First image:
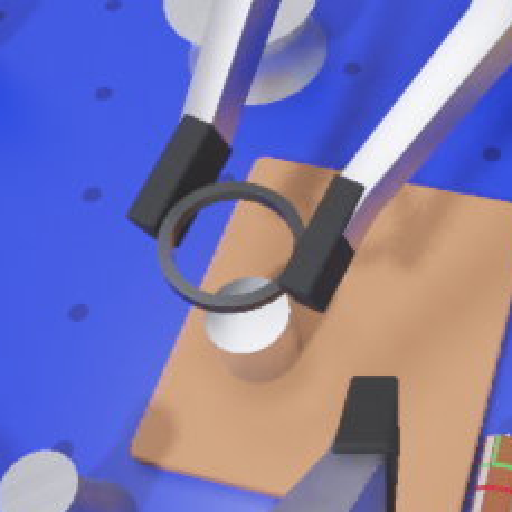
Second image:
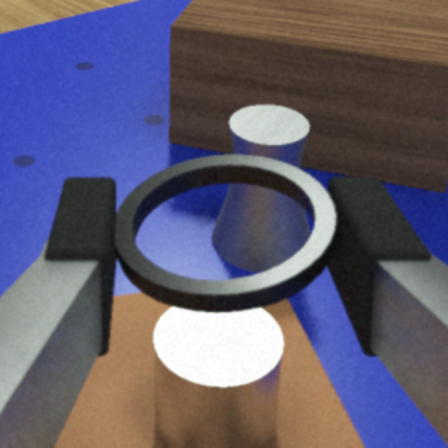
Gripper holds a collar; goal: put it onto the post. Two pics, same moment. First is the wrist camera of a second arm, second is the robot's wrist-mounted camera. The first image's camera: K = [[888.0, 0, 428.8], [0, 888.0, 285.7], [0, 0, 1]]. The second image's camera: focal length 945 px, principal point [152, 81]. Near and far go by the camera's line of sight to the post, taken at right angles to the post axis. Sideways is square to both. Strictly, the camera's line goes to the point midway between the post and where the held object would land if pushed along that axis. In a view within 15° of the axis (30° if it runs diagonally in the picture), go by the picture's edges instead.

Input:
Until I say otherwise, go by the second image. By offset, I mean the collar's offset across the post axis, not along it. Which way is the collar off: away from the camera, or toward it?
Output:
toward
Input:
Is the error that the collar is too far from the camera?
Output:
No
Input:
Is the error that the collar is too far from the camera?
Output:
No
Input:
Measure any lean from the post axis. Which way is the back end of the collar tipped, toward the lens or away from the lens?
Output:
Toward the lens
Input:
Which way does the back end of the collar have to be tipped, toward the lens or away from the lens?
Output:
Away from the lens
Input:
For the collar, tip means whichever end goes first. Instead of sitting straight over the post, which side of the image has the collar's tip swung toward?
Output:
Right
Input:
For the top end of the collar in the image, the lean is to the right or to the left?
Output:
left
